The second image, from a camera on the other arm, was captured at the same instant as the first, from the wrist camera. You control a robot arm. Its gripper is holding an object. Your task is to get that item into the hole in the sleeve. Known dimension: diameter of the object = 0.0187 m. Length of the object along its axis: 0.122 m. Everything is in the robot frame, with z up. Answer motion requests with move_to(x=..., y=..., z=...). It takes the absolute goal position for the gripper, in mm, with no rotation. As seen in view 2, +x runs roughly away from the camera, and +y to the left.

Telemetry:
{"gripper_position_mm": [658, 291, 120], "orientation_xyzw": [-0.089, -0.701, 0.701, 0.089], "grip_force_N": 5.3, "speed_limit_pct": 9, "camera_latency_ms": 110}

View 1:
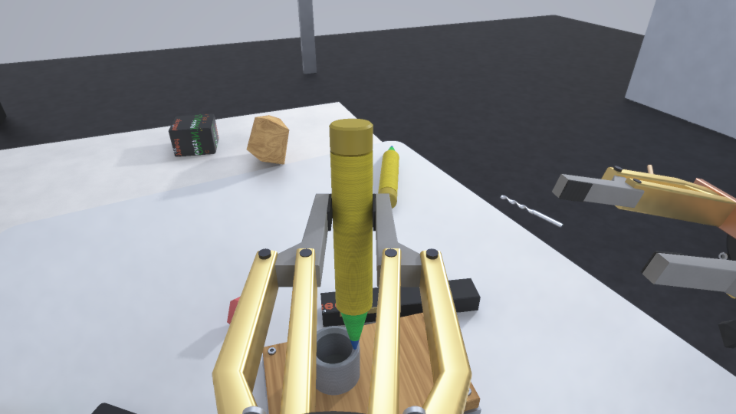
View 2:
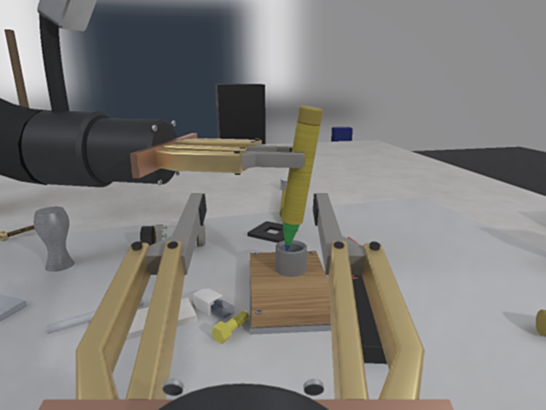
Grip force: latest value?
5.3 N
